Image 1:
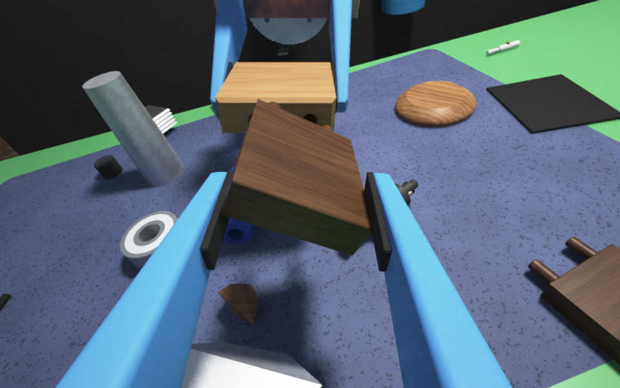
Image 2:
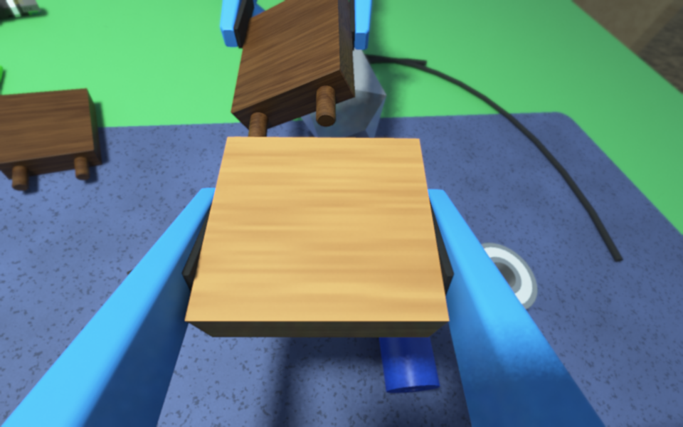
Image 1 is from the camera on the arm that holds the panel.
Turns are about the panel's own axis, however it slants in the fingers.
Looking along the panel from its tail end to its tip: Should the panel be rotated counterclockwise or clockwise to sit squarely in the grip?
Counterclockwise
